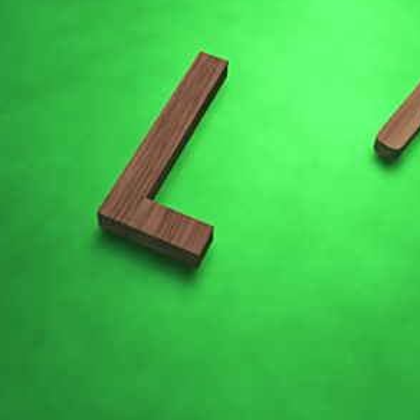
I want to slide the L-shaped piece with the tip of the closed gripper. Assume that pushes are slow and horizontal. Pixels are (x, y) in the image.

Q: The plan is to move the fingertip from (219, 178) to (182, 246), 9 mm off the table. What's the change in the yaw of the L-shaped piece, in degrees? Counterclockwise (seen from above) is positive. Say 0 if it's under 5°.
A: -12

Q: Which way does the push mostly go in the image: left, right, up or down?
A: down
